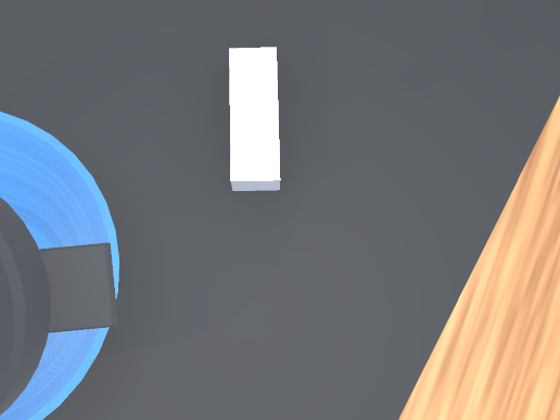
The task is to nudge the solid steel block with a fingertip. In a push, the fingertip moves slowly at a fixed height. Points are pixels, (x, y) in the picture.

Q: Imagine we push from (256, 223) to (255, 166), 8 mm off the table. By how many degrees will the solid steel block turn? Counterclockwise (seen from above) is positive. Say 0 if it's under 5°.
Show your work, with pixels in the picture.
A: In the picture, it goes mostly up.
The center of mass is at (254, 119).
The push's line passes through the center of mass.
Pushing up, through the center of mass, slides it with almost no turn.
Answer: 0
